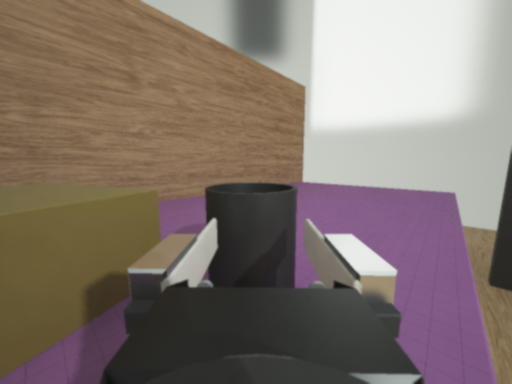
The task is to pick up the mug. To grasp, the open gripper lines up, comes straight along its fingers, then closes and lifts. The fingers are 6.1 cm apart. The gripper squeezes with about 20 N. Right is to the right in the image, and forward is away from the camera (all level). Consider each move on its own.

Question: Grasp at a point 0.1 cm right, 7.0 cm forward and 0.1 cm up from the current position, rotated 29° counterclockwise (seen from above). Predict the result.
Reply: A finger hits the mug on the way in.

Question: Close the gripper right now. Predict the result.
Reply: The fingers miss it, and close on air.

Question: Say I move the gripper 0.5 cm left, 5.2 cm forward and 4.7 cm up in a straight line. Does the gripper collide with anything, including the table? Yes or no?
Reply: Yes
